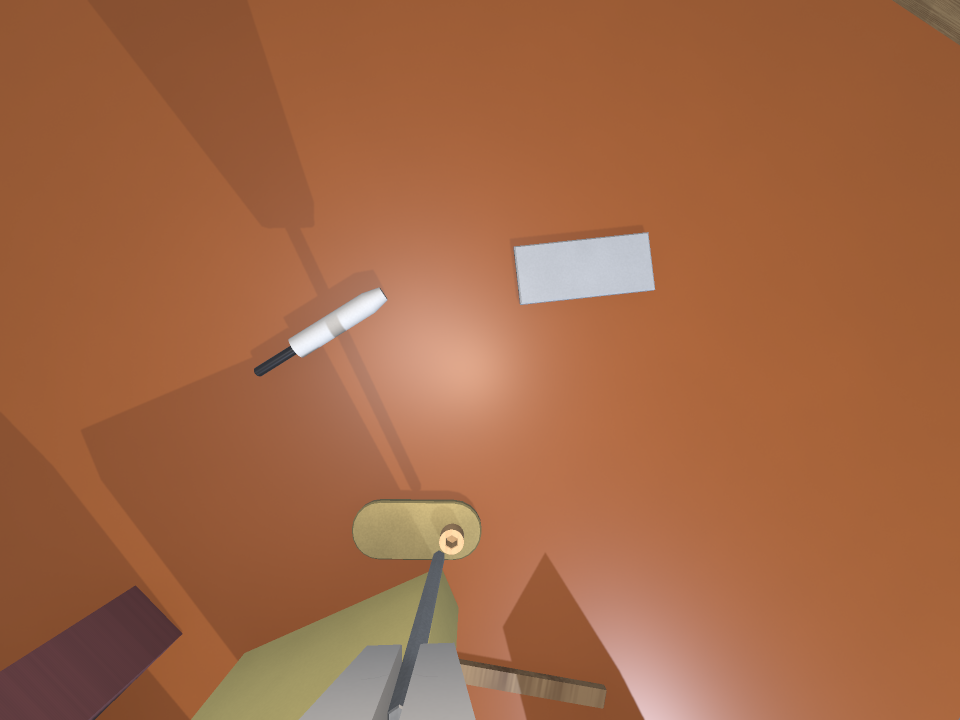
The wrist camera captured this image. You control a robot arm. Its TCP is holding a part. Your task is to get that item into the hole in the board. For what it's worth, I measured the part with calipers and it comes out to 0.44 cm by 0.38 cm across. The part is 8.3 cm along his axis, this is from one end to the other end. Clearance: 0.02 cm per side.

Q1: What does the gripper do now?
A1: Swing the part's back end 7° away from the viewer, pivoting on its tip. Turn it 2° clockwise, as seen from its back end. Shift the part 4 mm to the right and 3 mm toward the viewer. Then slide it straight in.

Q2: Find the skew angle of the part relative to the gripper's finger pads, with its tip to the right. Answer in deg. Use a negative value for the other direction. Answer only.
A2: 0

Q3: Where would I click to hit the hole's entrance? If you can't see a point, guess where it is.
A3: (451, 542)

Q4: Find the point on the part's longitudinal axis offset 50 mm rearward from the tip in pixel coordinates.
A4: (422, 622)

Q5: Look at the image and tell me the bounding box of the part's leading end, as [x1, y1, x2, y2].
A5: [433, 550, 444, 562]

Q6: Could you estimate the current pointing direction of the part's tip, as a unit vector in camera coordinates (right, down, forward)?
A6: [-0.02, 0.14, 0.99]

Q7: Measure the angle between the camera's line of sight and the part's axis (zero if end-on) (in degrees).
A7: 17°

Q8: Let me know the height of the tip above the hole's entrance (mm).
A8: 8 mm

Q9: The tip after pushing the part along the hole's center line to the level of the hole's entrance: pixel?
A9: (440, 547)

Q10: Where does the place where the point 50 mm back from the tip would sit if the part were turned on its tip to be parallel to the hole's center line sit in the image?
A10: (422, 648)

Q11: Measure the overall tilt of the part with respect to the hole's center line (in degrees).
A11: 7°
